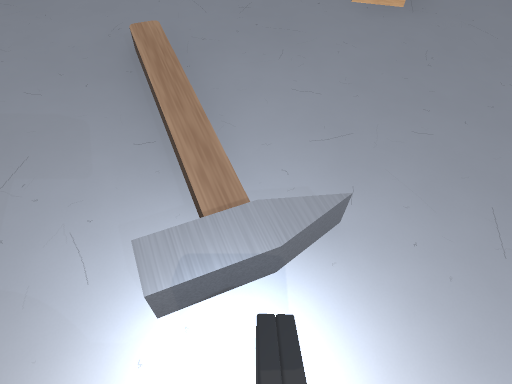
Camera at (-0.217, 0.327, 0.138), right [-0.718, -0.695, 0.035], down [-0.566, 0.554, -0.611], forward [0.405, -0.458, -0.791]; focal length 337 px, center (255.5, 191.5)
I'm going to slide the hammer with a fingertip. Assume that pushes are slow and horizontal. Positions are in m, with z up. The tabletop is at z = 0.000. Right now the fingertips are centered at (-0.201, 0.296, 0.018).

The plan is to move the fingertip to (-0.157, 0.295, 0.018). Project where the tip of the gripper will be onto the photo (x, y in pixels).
(192, 245)

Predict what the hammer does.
It slides, and turns clockwise by about 25° (seen from above).
